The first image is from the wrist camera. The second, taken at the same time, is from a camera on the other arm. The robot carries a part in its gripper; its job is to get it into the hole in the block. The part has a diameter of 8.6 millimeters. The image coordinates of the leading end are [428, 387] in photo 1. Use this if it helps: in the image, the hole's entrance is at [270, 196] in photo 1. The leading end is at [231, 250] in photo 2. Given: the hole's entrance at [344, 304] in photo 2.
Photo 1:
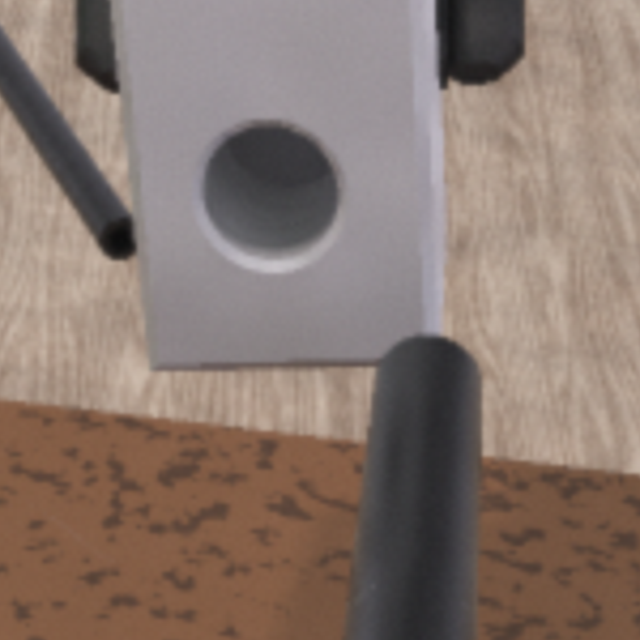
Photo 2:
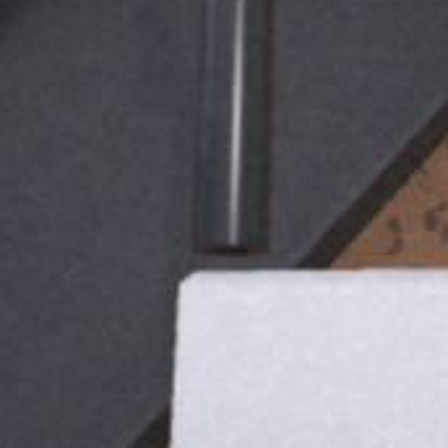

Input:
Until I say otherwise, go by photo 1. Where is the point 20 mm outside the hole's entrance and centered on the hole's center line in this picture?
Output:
[250, 289]

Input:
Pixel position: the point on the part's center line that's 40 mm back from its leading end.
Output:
[412, 602]

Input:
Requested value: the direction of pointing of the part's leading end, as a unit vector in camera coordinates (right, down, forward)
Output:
[0.00, -0.54, 0.84]

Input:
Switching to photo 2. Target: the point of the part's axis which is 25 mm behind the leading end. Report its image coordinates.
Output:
[237, 32]

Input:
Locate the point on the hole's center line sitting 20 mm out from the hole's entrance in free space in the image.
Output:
[341, 100]

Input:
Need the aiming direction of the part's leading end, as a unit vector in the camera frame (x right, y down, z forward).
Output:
[0.01, 0.92, -0.40]

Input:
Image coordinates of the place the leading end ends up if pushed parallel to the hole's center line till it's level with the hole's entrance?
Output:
[228, 324]

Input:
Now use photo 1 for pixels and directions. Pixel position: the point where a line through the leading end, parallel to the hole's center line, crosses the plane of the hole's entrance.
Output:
[430, 350]

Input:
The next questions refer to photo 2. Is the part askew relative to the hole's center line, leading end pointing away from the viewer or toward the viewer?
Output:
away

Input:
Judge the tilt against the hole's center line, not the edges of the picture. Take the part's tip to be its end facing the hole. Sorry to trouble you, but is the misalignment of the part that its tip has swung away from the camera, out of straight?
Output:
Yes

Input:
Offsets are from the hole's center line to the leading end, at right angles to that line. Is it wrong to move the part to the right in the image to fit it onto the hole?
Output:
No

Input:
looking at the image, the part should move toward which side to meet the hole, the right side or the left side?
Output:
the right side

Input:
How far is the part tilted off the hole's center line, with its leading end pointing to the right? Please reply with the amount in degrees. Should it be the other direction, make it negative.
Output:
0

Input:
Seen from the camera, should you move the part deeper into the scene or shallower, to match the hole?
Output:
Shallower

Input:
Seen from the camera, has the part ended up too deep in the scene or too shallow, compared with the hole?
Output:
Too deep

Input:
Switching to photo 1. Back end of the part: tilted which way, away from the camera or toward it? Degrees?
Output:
Toward the camera, 2°

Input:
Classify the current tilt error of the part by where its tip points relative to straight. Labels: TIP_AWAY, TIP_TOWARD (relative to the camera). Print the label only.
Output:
TIP_AWAY

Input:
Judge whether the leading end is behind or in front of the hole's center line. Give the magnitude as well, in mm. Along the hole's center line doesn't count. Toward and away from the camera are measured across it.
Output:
behind, 10.4 mm

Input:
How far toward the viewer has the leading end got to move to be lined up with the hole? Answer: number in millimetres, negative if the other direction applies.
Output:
10.4

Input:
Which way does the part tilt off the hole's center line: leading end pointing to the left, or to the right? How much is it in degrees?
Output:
0°
